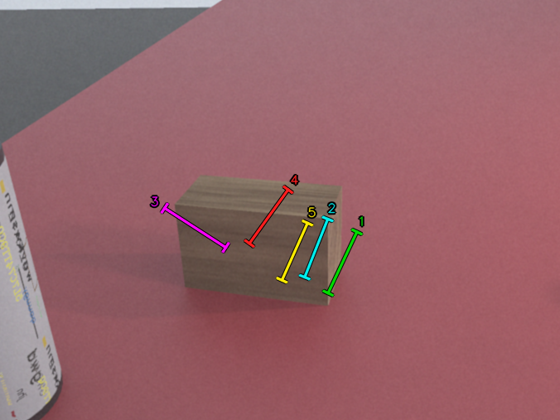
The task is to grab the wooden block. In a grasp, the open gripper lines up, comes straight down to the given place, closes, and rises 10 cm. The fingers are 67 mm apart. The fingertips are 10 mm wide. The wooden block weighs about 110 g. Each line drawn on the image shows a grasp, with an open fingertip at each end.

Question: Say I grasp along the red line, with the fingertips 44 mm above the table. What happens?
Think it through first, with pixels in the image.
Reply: Open fingertips: [249, 243] and [288, 189]
Way in: clear.
The fingers overlap it by 11 mm from their tips.
Width at the pads: 39 mm
Once gripped, the pads press on it head-on.
Weight: about 110 g
Center of mass: [261, 237], 6 mm horizontally from the middle of where it's gripped
The pads can hold that.
Answer: It's held firmly, and lifts cleanly.
